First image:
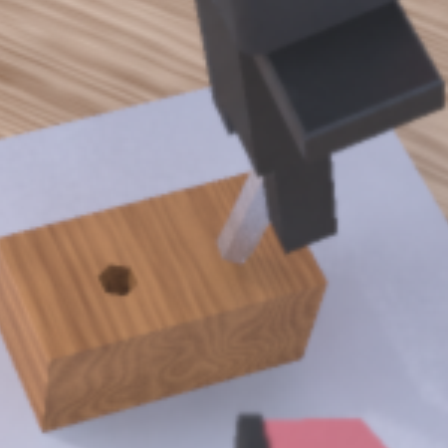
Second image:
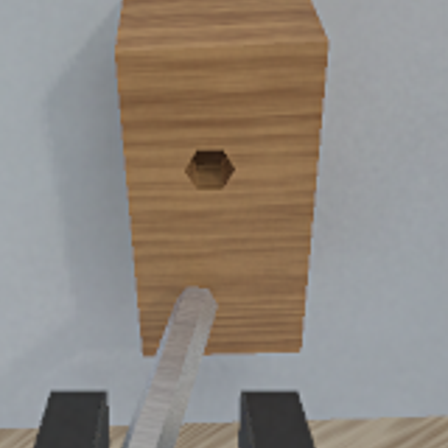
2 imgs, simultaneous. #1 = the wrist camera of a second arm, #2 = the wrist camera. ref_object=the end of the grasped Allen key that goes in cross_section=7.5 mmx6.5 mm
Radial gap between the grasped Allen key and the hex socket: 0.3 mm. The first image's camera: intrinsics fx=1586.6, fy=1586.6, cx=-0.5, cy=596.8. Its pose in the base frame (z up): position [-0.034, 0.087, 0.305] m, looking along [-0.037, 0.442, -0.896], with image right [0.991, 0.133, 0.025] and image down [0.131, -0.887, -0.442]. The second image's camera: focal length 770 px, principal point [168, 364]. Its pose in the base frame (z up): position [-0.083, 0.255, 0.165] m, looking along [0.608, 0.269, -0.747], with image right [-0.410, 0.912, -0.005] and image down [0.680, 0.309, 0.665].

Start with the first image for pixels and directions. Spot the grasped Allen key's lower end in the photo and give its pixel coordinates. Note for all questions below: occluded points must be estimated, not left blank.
[234, 248]
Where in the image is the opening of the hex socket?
[118, 280]
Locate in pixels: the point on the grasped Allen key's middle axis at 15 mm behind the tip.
[252, 212]
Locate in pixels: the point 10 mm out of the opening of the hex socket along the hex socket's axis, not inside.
[122, 247]
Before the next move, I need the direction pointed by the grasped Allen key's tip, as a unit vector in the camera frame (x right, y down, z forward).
[-0.09, 0.24, 0.97]
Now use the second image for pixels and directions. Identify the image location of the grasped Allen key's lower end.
[197, 300]
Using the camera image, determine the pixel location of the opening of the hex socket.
[209, 170]
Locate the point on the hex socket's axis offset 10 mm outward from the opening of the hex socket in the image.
[212, 201]
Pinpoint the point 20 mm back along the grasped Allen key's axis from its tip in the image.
[172, 374]
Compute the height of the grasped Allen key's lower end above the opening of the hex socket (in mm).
3.9
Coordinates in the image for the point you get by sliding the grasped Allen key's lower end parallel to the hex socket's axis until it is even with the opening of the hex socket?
[197, 288]
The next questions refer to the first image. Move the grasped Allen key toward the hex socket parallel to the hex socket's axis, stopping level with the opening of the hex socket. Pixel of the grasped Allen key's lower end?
[231, 260]
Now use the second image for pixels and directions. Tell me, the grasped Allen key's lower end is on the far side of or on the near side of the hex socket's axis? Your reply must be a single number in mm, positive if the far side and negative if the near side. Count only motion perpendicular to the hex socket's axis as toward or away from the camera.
23.3
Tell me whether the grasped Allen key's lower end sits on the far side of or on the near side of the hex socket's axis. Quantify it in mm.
23.3 mm to the far side
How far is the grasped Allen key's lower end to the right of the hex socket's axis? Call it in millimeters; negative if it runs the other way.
-3.2
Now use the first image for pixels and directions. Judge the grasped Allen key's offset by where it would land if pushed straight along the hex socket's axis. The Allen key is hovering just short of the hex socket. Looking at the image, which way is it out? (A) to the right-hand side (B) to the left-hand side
A
